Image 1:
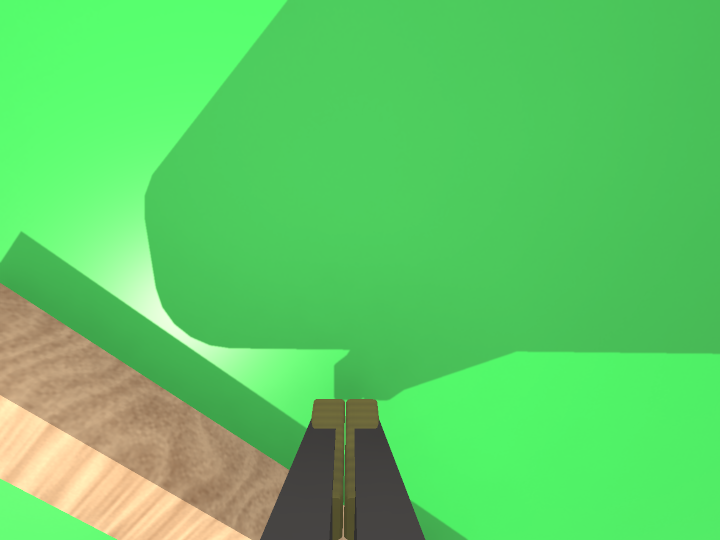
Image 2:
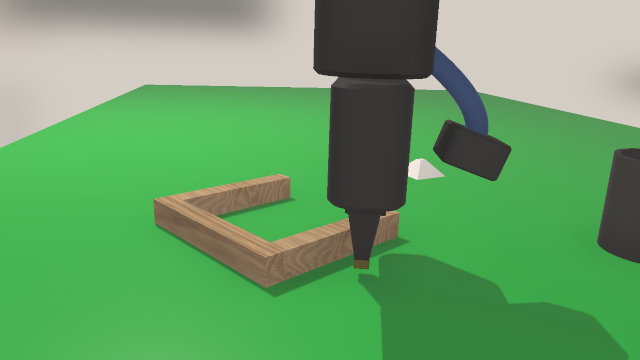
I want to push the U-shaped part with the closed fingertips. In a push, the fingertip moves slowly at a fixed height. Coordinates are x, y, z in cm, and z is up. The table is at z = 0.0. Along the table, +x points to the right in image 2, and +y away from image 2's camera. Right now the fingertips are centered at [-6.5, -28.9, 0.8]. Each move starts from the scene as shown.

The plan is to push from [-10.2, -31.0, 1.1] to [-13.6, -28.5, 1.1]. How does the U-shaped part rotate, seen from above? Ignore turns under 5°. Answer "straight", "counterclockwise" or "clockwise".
clockwise

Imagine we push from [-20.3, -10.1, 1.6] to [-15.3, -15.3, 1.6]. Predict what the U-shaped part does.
It slides, and turns clockwise by about 10° (seen from above).

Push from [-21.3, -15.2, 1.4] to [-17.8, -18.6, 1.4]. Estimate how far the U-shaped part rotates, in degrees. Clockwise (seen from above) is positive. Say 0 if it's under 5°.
0

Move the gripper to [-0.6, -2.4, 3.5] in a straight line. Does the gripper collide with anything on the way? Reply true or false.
true

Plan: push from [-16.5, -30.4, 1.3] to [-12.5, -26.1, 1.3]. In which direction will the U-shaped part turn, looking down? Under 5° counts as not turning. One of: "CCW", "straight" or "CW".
CCW

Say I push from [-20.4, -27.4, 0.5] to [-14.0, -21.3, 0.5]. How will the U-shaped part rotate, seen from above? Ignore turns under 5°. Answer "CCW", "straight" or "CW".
straight

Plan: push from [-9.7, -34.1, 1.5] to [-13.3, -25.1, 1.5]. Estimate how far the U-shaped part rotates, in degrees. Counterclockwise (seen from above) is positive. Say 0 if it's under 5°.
0

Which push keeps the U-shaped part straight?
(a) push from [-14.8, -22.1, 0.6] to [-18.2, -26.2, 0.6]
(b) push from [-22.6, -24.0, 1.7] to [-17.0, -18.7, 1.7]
(a)

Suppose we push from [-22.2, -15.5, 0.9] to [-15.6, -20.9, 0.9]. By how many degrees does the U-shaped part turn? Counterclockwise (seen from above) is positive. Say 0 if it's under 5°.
0

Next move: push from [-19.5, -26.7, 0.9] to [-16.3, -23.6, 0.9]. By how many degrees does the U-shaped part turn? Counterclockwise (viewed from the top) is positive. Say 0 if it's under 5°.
0

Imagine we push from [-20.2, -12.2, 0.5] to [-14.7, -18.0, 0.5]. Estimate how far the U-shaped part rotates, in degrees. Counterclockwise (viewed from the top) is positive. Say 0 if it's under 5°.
-10

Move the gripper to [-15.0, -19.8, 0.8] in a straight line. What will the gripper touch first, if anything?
The U-shaped part

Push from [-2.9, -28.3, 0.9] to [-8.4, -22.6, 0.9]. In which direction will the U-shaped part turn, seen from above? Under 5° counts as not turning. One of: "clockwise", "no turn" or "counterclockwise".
counterclockwise

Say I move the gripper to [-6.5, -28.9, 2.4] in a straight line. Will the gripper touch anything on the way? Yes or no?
No
